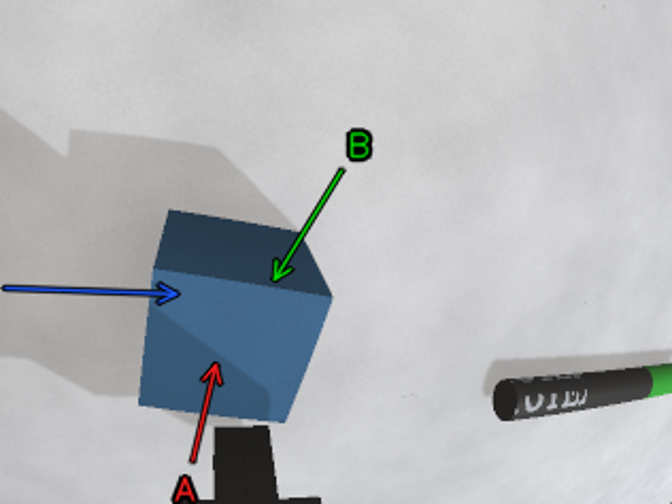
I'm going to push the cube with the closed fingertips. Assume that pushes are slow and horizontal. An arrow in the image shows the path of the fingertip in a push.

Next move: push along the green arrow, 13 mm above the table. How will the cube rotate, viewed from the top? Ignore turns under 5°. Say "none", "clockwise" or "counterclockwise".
clockwise

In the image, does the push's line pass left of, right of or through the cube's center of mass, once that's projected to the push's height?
Right of it

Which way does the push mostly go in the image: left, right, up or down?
down

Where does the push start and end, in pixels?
From [341, 170] to [274, 279]
